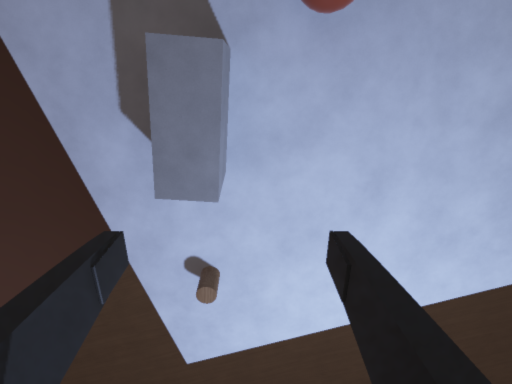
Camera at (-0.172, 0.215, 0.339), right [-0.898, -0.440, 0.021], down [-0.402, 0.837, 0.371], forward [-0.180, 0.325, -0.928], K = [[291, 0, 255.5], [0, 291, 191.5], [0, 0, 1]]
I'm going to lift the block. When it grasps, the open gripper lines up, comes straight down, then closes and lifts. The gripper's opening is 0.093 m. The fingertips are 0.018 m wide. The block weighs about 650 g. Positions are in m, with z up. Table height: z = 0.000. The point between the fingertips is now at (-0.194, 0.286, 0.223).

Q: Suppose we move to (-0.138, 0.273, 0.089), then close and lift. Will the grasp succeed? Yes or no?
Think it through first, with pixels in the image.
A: Open fingertips: (127, 122) and (238, 123)
Their height above the table: 0.089 m
Way in: clear.
The fingers overlap it by 0.003 m from their tips.
Width at the pads: 0.059 m
Once gripped, the pads press on it head-on.
Weight: about 650 g
Center of mass: (195, 119), 0.003 m horizontally from the middle of where it's gripped
The pads can hold that.
Answer: Yes
